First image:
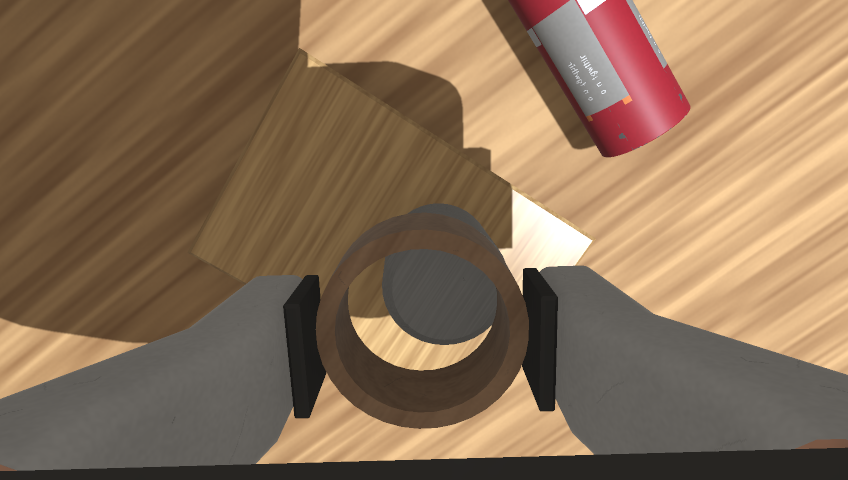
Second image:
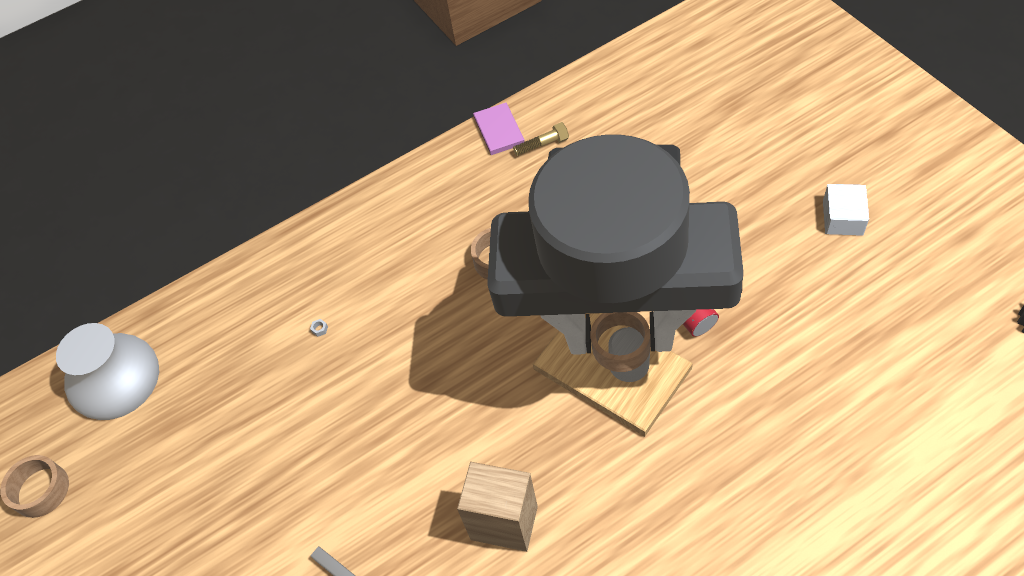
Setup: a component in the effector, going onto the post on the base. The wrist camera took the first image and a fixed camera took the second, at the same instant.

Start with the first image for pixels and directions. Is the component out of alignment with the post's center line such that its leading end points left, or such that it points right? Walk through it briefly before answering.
Leading end at (422, 301)
10 mm back along its center line: (422, 321)
If it were straight, that would be at (424, 321)
The difference has a component of 2.2 px left
At about 5.87 px/mm, that's 2.2 / 5.87 = 0.4 mm
Its rear end leans asin(0.4 / 10) = 2° that way, so its leading end points right
So: right

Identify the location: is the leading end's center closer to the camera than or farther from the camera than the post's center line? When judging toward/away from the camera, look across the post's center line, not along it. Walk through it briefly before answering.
The first image: leading end at (422, 301), post at (446, 289)
The second image: leading end at (621, 346), post at (629, 343)
Let g be the gap along the axis, d the offset away from the first image's camera, and s the offset to the right in the first image
s ≈ -5.0 mm
In the first image it looks 1.2 mm out along the axis: 0.32 g + 0.94 d + 0.07 s = 1.2
In the second image it looks -1.6 mm out along the axis: 0.48 g - 0.86 d + 0.15 s = -1.6
Solving: g = 0.7 mm, d = 1.4 mm
So: farther
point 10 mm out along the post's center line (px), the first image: (451, 307)
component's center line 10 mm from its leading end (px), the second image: (620, 337)
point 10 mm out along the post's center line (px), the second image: (629, 335)
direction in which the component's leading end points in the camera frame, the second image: [0.13, 0.54, 0.83]
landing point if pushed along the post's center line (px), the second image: (621, 346)
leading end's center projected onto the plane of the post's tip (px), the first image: (422, 300)

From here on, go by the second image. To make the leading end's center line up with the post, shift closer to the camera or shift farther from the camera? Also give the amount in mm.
2.2 mm farther

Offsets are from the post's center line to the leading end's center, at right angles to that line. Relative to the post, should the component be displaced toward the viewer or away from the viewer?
Away from the viewer
